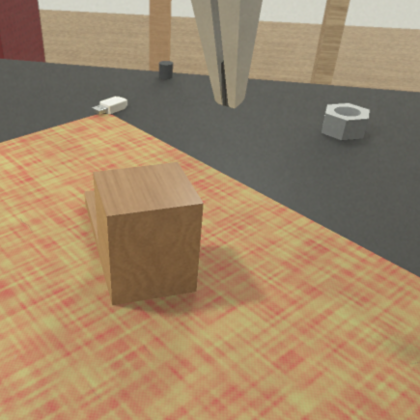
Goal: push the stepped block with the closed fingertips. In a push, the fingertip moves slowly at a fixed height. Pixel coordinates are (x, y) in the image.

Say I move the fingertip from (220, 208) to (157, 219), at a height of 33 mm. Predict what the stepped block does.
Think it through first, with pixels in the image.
In the image, it goes mostly left.
The center of mass is at (141, 229). Projected to the push's height, it's at (141, 220).
The push's line passes through the center of mass.
Pushing left, through the center of mass, slides it with almost no turn.
Answer: It slides along with almost no turn.
